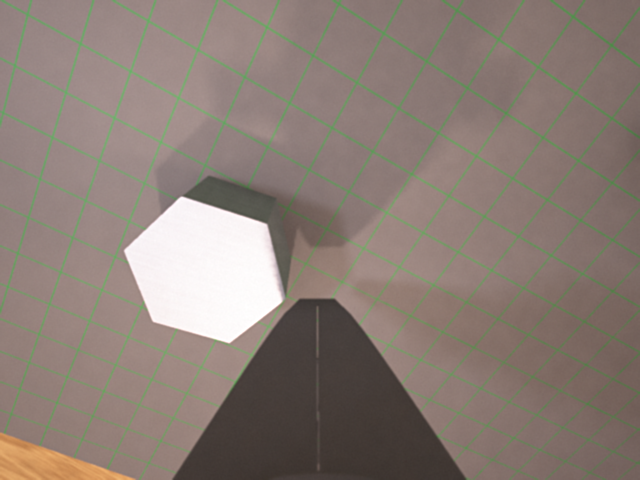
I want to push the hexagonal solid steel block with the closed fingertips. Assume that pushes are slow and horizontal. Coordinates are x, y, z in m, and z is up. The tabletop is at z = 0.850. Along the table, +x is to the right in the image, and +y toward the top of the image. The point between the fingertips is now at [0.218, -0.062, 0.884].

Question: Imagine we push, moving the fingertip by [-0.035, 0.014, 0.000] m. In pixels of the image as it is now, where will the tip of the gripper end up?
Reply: [241, 278]

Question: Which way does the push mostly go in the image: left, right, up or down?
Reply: left

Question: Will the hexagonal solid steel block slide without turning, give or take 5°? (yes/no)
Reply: yes

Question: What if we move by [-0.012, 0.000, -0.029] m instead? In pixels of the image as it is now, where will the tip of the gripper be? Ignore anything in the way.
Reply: [295, 277]

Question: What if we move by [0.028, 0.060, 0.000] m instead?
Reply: [383, 180]
